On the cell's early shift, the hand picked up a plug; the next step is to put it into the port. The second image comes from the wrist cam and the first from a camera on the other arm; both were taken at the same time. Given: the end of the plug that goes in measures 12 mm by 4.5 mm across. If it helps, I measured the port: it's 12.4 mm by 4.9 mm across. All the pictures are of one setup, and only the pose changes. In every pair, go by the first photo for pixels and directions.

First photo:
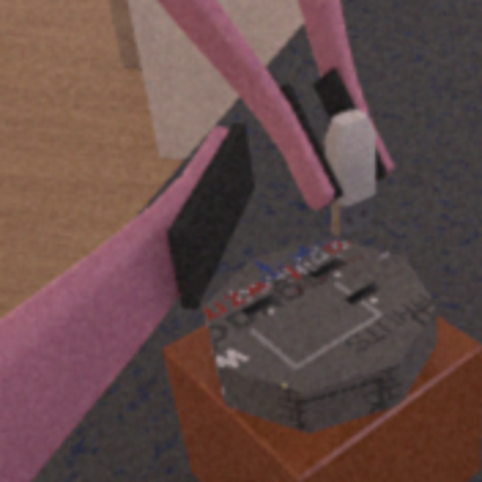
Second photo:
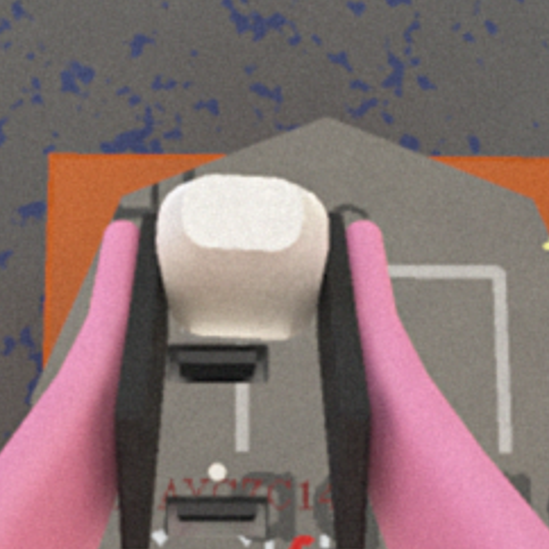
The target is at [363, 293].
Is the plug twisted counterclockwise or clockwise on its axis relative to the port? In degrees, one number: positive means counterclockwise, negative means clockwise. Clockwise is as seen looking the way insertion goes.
-3.3
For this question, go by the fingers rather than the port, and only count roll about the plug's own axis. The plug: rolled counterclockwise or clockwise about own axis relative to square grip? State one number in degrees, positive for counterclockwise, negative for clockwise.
-3.3
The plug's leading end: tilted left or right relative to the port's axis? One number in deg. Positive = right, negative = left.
-2.2
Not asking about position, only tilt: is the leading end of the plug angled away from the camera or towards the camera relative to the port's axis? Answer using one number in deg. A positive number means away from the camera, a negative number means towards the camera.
0.6
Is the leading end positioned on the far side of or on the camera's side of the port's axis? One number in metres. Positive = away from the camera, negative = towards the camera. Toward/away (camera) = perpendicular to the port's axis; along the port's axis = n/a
-0.0012

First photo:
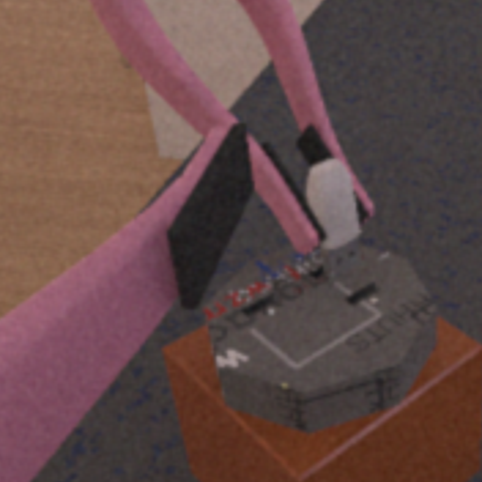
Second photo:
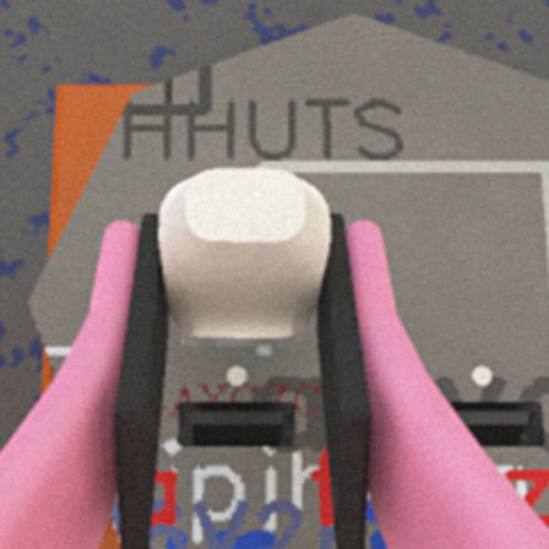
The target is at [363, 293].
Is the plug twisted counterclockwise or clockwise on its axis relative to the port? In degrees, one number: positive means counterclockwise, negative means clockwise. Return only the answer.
0.0
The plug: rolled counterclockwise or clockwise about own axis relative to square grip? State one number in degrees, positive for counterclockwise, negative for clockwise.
0.0
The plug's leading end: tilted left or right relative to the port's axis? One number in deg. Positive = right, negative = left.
4.2
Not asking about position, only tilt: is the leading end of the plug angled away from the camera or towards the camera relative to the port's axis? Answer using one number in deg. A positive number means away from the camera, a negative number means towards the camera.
-4.4
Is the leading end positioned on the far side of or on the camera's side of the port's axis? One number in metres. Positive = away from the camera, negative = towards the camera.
0.0071
